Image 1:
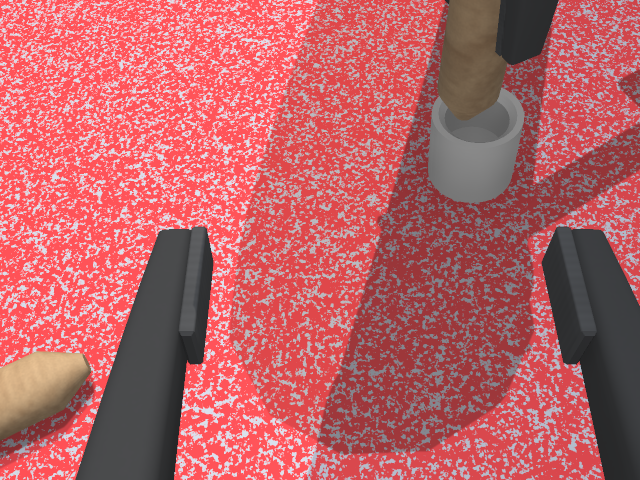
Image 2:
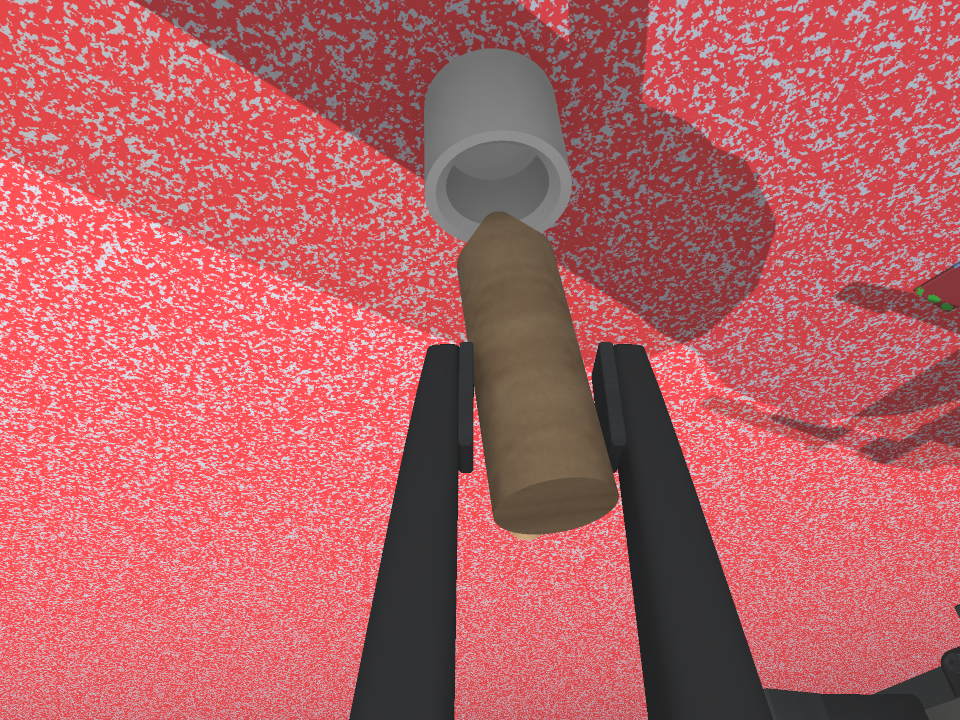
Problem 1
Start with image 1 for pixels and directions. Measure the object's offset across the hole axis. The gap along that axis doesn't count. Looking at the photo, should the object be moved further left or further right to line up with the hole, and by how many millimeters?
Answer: Further right, 4 mm
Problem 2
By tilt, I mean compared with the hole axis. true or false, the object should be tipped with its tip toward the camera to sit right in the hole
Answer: true
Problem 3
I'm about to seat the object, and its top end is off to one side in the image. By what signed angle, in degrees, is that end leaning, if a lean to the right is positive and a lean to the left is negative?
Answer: 2.9°
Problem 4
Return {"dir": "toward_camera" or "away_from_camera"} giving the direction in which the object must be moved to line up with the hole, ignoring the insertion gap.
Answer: {"dir": "away_from_camera"}
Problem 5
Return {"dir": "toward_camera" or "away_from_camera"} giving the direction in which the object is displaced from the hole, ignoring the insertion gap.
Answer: {"dir": "toward_camera"}
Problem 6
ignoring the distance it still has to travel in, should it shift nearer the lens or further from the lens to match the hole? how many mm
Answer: further from the lens, 3 mm
